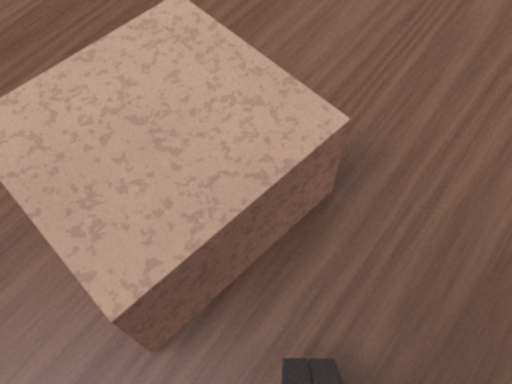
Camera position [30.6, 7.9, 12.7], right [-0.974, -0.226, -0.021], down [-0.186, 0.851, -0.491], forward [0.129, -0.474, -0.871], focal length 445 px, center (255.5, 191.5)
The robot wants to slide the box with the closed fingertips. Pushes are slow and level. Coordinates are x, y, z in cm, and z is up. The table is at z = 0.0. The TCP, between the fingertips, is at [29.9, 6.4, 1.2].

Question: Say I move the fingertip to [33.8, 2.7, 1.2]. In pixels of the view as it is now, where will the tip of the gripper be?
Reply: [197, 214]

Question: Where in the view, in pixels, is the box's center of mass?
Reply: [166, 161]

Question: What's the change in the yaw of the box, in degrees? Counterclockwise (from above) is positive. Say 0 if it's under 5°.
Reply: 0
